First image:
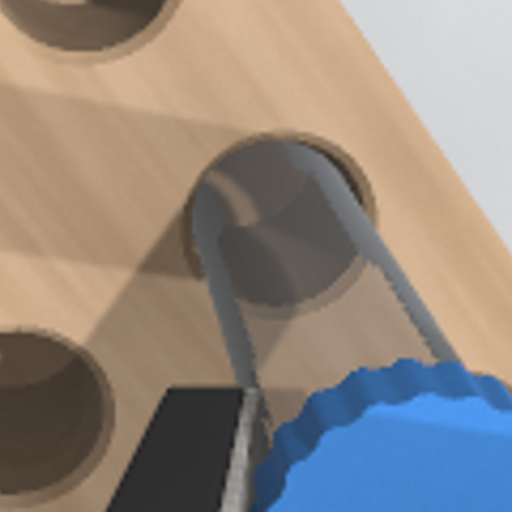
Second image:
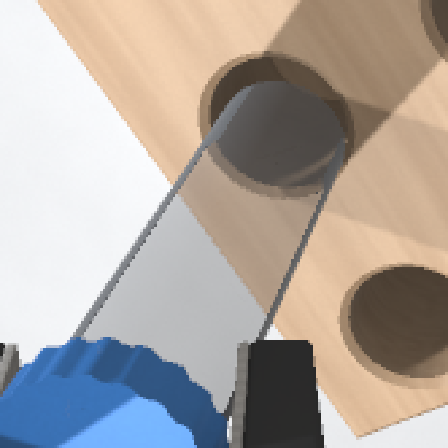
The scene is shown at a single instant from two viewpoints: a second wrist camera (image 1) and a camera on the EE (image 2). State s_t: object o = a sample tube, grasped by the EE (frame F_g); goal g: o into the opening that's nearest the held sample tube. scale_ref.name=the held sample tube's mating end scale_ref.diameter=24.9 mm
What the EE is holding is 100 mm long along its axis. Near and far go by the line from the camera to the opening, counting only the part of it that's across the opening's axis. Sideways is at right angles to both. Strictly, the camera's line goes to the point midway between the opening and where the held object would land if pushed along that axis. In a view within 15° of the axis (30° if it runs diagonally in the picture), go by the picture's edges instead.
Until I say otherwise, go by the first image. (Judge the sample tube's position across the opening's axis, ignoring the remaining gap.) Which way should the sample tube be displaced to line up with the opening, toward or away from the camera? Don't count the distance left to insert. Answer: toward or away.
away
